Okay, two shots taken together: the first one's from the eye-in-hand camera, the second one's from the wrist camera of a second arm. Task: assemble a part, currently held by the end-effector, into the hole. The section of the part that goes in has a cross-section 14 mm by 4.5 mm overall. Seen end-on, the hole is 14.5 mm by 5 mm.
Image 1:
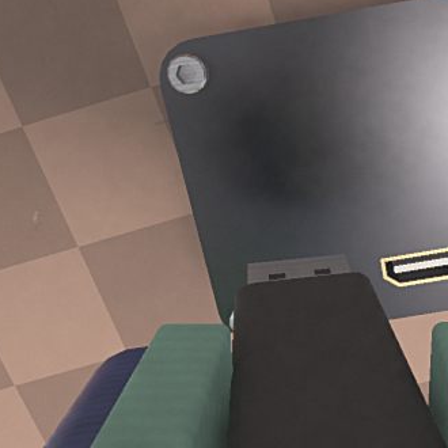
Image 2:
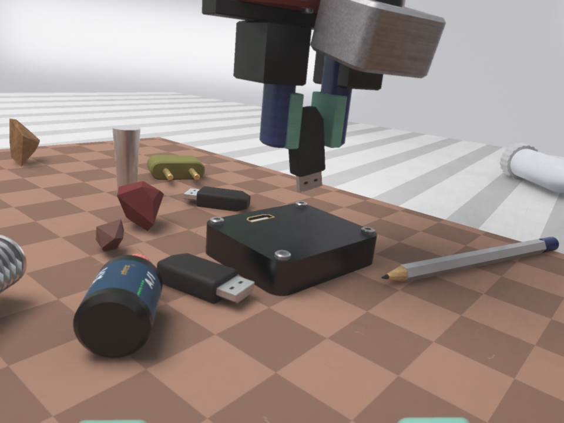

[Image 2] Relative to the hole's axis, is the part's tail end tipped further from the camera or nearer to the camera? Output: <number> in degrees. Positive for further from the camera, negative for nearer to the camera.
-5
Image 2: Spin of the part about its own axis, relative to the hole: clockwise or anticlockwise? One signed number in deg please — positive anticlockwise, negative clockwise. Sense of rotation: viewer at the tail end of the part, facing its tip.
-10
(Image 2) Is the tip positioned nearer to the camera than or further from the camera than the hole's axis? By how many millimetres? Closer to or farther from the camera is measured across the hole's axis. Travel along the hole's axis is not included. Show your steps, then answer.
Image 2: tip at [308, 188], hole at [259, 217]
Image 1: tip at [297, 271], hole at [424, 267]
Let g be the gap along the axis, d the offset away from image 2's camera, and s the offset to the right in image 2
s ≈ 23.5 mm
In image 2 it looks 17.0 mm out along the axis: 0.94 g + 0.33 d - 0.02 s = 17.0
In image 1 it looks -17.6 mm across the axis (right is positive): -0.83 d - 0.56 s = -17.6
Solving: g = 16.7 mm, d = 5.3 mm
Final answer: 5.3 mm further
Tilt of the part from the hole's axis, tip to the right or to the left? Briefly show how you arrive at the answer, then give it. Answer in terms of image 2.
Tip at [308, 188]
30 mm back along its center line: [305, 130]
If it were straight, that would be at [315, 129]
The difference has a component of 9.8 px to the left
At about 2.04 px/mm, that's 9.8 / 2.04 = 4.8 mm
Its tail end leans asin(4.8 / 30) = 9° that way, so its tip points to the right
Final answer: Right
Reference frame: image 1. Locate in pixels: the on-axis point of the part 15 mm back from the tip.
[310, 343]
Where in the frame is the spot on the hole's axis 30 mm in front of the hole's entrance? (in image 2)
[264, 160]
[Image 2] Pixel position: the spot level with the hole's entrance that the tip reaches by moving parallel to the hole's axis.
[305, 218]
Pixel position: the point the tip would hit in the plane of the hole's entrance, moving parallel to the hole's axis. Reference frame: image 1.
[303, 223]
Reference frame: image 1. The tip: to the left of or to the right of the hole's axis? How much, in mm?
20.8 mm left
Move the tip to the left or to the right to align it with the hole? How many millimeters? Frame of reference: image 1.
20.8 mm right
